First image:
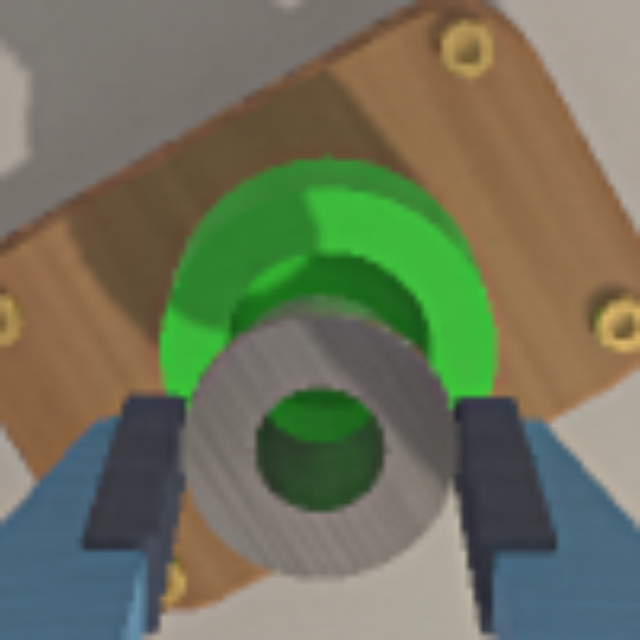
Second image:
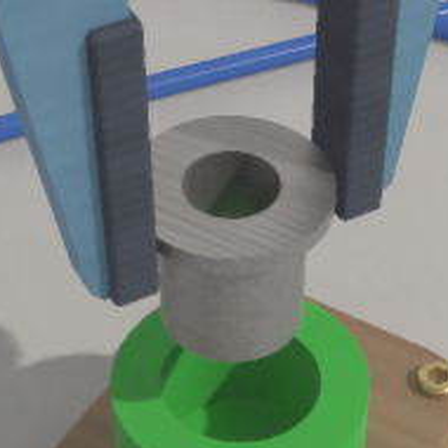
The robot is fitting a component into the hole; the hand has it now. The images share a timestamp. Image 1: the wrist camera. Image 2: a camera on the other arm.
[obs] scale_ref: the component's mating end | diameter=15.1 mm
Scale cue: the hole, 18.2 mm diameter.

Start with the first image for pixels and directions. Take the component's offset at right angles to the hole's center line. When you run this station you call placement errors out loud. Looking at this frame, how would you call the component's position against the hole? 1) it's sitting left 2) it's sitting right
1
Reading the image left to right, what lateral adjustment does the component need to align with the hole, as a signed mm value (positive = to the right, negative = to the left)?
+0.7 mm
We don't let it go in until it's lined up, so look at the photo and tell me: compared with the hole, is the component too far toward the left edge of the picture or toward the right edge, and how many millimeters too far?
Toward the left edge, 0.7 mm
